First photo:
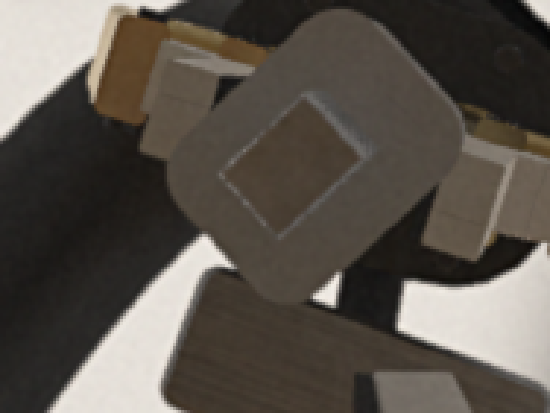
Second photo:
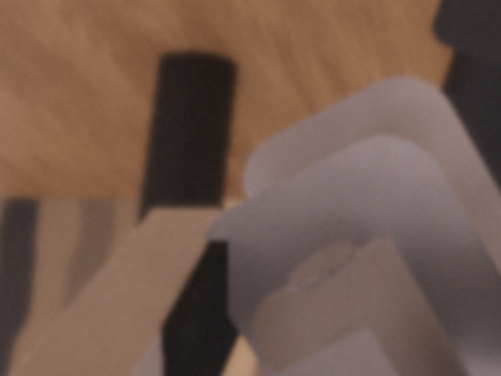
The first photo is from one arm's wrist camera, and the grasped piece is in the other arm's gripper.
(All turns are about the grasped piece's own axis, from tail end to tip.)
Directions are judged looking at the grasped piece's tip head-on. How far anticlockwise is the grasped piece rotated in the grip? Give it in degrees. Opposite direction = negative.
-30
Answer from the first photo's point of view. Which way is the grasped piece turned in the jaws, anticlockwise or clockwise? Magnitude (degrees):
30° clockwise
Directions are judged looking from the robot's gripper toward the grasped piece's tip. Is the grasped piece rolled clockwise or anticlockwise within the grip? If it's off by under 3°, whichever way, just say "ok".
Anticlockwise
